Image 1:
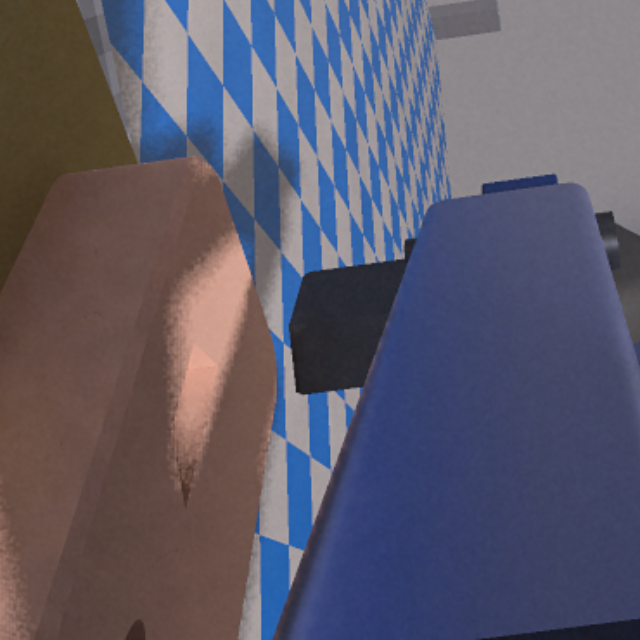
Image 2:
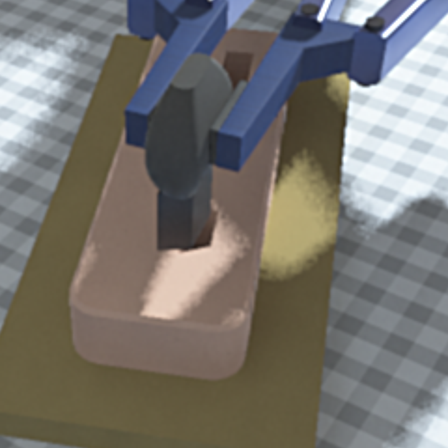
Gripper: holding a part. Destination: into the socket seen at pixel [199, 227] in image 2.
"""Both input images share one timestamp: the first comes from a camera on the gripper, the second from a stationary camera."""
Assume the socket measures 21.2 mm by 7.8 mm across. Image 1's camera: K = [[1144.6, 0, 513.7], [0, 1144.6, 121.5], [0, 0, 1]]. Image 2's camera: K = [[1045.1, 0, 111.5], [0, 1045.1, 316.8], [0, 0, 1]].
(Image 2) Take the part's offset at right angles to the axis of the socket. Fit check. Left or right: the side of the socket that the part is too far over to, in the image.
Left
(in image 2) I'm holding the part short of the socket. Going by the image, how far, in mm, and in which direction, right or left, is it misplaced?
3.0 mm, left
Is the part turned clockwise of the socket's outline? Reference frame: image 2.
Yes.
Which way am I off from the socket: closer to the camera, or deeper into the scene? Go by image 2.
Closer to the camera.
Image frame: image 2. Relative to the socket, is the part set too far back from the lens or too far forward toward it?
Too far forward toward the lens, 12.9 mm.
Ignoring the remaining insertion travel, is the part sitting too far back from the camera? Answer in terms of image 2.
No.
